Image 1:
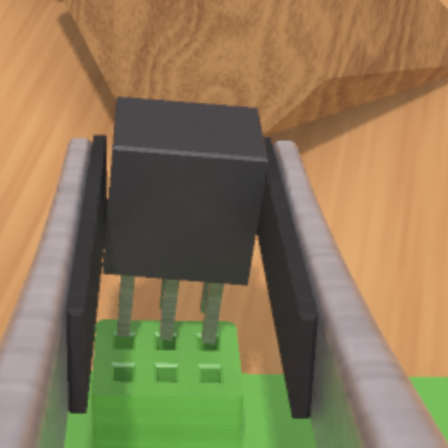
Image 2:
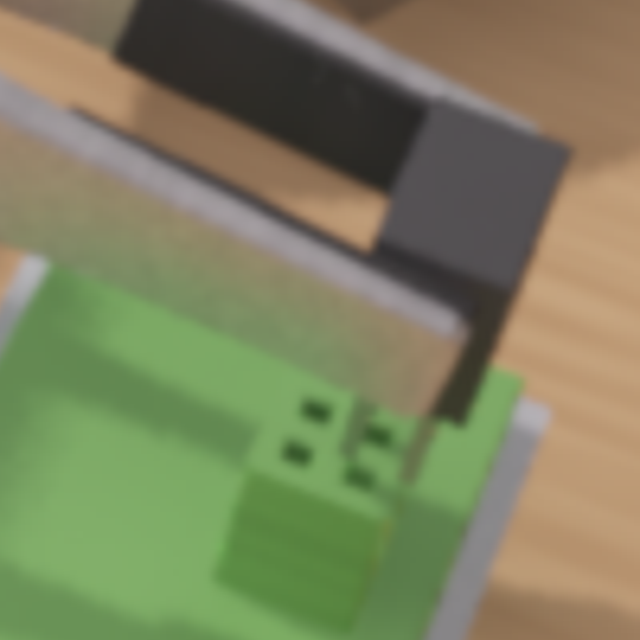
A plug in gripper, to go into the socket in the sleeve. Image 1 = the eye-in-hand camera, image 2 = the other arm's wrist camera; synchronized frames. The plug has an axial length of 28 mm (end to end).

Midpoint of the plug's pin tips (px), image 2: (397, 418)
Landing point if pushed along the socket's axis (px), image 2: (390, 437)
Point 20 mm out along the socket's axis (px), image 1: (169, 219)
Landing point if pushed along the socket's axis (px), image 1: (165, 334)
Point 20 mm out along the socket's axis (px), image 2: (407, 245)
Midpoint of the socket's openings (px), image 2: (348, 422)
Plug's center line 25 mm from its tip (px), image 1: (186, 145)
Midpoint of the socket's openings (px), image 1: (166, 356)
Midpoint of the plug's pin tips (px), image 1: (165, 320)
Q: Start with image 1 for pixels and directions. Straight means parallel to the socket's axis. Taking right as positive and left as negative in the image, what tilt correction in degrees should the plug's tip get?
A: 4°
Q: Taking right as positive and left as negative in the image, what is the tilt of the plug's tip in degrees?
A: -4°
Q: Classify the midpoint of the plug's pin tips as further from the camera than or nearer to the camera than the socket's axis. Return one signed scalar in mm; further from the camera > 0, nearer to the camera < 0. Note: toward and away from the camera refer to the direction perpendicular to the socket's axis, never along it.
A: 3.6
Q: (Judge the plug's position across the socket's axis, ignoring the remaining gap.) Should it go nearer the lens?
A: Yes
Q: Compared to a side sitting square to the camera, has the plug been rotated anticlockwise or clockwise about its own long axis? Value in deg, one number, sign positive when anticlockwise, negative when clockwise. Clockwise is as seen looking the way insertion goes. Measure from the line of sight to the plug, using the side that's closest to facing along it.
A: 5
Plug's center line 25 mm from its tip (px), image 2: (468, 211)
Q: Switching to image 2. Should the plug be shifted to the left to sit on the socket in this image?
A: Yes
